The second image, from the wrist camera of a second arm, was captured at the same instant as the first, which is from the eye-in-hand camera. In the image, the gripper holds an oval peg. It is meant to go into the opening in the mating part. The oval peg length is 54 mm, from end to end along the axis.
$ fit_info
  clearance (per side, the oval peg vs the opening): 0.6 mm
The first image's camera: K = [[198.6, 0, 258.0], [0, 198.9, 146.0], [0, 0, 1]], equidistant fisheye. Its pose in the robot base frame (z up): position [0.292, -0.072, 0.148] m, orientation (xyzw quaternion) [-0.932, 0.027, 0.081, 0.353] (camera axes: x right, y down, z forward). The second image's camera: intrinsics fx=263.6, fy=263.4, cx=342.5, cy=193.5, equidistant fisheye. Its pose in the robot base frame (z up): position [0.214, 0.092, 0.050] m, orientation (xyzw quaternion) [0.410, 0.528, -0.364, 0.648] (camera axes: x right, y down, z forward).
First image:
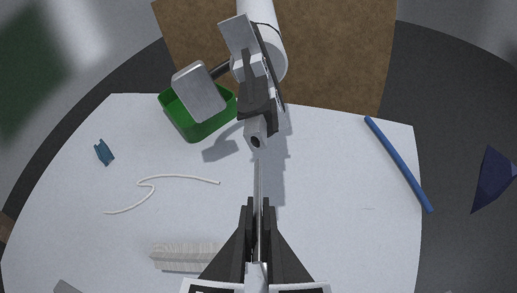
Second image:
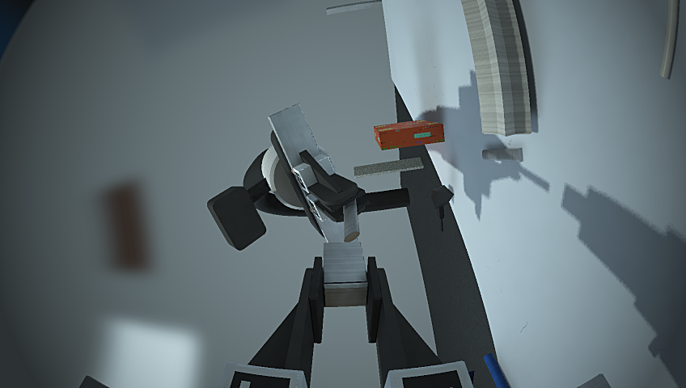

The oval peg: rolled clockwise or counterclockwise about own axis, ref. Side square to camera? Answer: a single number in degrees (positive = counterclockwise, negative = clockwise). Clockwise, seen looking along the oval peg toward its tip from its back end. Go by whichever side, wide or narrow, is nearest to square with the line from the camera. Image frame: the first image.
-17

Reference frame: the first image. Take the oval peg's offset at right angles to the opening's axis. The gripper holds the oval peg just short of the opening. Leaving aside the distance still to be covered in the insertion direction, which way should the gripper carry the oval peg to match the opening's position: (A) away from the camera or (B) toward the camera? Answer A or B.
B

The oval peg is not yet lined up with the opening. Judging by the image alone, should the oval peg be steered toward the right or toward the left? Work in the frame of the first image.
Toward the left

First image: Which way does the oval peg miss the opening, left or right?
right

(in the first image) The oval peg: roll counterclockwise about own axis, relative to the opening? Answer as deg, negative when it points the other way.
-38

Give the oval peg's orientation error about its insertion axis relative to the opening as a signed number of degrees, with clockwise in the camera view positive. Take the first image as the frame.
38°

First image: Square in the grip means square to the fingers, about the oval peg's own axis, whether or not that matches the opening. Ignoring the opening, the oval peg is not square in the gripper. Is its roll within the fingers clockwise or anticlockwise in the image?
Clockwise

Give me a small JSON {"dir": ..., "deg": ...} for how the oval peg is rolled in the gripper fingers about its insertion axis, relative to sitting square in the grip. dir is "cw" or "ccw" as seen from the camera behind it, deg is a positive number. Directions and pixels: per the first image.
{"dir": "cw", "deg": 16}

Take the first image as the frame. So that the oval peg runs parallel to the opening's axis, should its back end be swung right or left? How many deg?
Left, 1°

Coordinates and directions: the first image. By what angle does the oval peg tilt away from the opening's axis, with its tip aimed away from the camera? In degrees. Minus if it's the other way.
-3
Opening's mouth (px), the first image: (255, 142)
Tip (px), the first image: (258, 162)
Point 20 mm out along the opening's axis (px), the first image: (254, 168)
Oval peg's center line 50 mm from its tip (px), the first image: (256, 253)
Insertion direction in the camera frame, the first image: [0.02, -0.69, 0.73]
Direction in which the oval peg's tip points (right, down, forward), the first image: [0.01, -0.72, 0.69]
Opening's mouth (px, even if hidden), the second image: (342, 252)
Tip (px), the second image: (351, 237)
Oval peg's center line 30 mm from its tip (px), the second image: (349, 207)
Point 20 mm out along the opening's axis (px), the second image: (340, 227)
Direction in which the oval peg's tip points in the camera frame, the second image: [0.00, 0.39, -0.92]
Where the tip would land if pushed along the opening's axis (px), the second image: (354, 252)
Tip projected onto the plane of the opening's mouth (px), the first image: (258, 148)
